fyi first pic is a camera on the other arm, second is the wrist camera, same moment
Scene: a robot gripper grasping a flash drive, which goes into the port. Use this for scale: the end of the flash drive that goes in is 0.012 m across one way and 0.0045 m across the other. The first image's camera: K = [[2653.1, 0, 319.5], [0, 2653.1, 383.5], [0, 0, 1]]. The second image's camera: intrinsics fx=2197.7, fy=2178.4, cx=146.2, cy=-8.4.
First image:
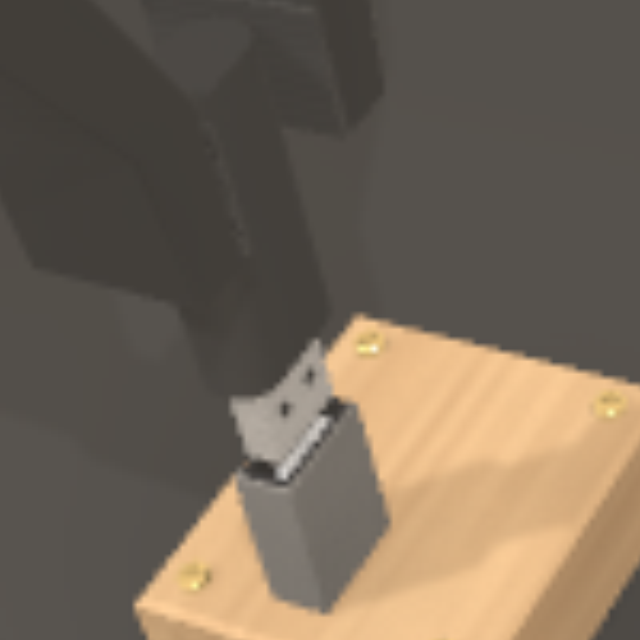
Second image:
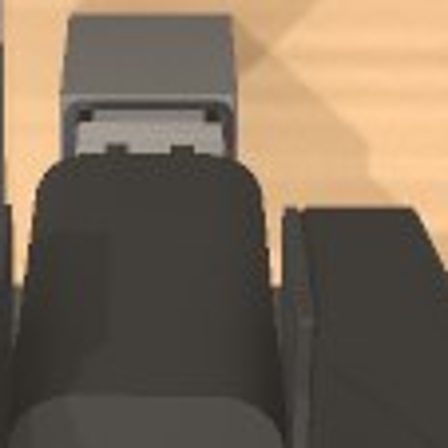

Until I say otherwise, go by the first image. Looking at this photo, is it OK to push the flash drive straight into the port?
Yes. It's lined up and straight, so push it straight in.
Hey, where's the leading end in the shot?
(291, 424)
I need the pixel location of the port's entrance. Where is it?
(295, 438)
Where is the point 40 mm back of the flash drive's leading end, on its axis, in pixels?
(206, 146)
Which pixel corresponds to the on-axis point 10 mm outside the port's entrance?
(275, 373)
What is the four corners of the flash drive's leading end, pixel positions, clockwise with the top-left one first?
(302, 384), (335, 393), (280, 466), (246, 456)
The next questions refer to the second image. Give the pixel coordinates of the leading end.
(150, 146)
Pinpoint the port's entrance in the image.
(148, 137)
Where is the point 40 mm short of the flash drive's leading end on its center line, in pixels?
(146, 384)
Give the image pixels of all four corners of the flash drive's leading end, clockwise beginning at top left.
(78, 121), (222, 122), (221, 171), (78, 170)
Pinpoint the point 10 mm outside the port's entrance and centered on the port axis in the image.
(148, 186)
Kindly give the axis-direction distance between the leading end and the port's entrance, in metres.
0.0020 m
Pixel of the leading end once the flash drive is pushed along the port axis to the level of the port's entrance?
(150, 137)
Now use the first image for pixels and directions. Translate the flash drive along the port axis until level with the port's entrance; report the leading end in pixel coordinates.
(295, 437)
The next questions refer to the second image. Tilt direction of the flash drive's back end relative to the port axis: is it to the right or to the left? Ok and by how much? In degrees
0°
